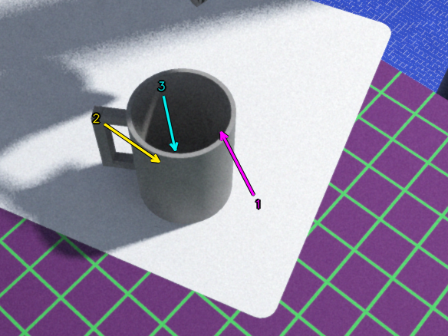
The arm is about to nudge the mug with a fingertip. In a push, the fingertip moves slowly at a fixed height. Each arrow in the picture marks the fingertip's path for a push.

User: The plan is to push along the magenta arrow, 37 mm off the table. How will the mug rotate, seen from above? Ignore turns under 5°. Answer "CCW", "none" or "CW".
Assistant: CCW
